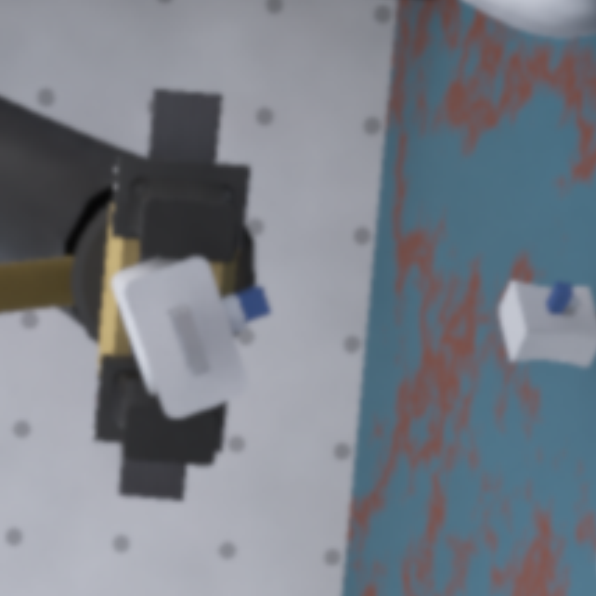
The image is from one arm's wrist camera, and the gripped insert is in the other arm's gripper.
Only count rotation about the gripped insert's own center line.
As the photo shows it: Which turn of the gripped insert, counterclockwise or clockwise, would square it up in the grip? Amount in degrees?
clockwise, 24 degrees
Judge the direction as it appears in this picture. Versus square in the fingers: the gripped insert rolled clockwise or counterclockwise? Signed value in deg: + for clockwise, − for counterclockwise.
-24
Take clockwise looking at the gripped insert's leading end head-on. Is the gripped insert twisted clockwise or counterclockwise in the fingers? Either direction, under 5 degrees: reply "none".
counterclockwise
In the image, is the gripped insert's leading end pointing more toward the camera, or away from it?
toward
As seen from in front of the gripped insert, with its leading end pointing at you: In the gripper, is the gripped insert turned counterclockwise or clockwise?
counterclockwise
